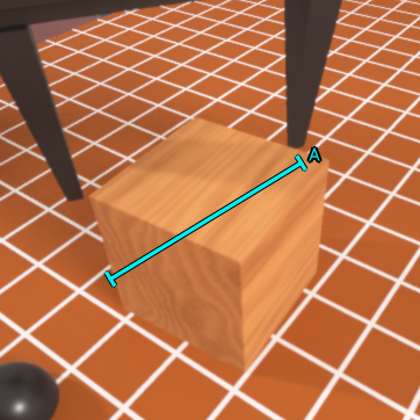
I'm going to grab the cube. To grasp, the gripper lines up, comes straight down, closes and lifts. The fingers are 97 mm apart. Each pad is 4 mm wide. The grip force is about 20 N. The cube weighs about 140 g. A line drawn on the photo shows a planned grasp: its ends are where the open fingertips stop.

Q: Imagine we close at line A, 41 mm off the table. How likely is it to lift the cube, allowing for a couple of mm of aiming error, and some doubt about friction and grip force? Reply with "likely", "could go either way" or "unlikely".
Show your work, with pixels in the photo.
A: Open fingertips: (110, 279) and (301, 162)
Way in: clear.
The fingers overlap it by 20 mm from their tips.
Width at the pads: 64 mm
Once gripped, the pads press on it about 15° from head-on.
Weight: about 140 g
Center of mass: (219, 239), 3 mm horizontally from the middle of where it's gripped
The pads can hold that.
Answer: likely
